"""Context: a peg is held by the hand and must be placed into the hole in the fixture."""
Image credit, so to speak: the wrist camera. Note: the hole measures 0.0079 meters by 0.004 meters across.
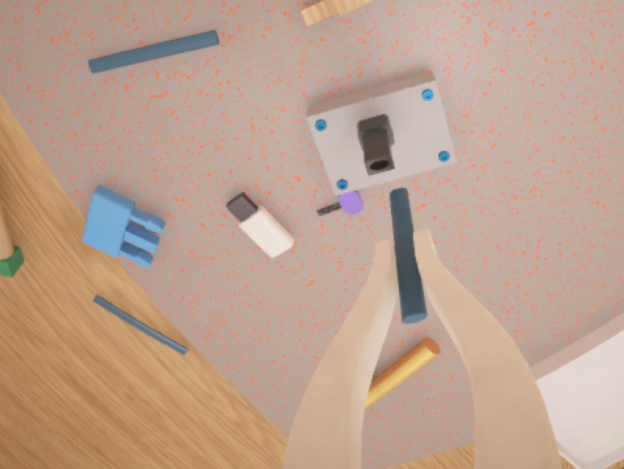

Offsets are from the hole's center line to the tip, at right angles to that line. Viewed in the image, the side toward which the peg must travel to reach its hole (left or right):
Left
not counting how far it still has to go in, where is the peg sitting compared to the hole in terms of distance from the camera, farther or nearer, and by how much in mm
farther, 7 mm
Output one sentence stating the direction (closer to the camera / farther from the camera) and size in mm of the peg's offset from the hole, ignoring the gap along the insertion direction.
The peg is 7 mm farther from the camera.
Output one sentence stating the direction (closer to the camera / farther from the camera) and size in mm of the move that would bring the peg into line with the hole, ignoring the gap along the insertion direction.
Move it 7 mm closer to the camera.
